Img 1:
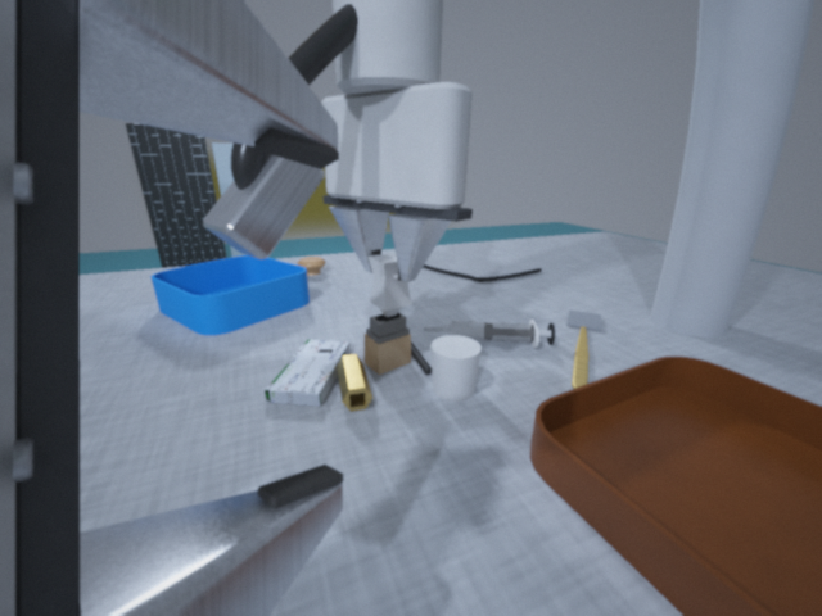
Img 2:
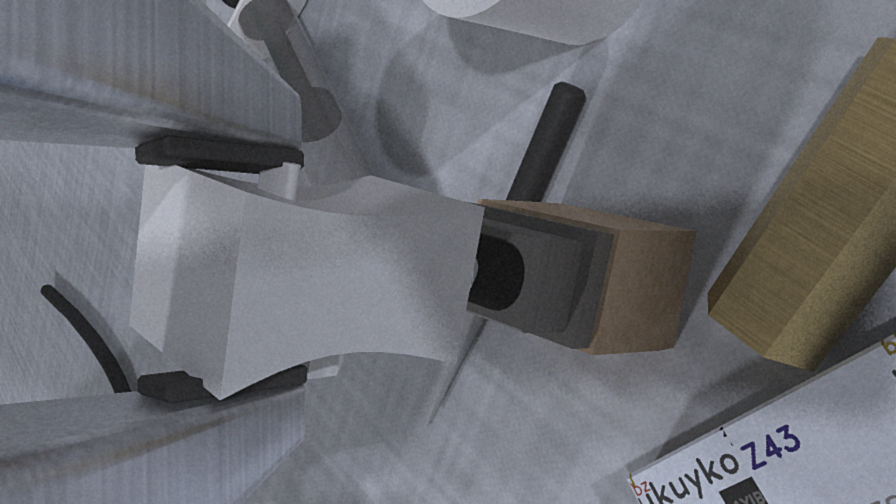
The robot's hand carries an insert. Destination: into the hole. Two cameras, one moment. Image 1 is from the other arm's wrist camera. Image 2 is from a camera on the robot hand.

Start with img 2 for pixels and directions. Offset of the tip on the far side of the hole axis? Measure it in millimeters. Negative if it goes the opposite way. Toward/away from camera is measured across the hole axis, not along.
2.2

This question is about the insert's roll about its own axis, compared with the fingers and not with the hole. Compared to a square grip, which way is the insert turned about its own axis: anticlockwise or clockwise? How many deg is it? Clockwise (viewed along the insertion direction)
Clockwise, 16°

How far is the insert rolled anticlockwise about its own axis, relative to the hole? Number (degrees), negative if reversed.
-2

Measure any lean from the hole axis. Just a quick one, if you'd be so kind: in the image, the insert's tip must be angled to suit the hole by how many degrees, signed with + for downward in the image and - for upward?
+4°

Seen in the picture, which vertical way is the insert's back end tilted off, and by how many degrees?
Down, 4°

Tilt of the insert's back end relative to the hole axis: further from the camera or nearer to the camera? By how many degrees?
Further, 1°
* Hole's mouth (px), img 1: (388, 316)
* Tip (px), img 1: (390, 314)
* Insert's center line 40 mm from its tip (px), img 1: (390, 262)
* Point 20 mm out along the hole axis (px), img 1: (389, 291)
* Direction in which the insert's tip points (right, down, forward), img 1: [-0.02, 0.93, 0.37]
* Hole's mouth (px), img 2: (471, 266)
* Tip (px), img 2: (456, 262)
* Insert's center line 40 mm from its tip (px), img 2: (207, 266)
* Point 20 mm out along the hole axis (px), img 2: (369, 258)
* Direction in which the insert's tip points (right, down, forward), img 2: [0.71, 0.00, 0.70]
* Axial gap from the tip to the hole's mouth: 1.1 mm
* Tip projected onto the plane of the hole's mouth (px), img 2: (461, 263)
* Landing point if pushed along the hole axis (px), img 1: (390, 316)

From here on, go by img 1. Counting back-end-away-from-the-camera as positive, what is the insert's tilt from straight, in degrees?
4 degrees

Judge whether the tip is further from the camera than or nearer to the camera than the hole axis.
Further

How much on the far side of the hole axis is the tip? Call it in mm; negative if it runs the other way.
1.3
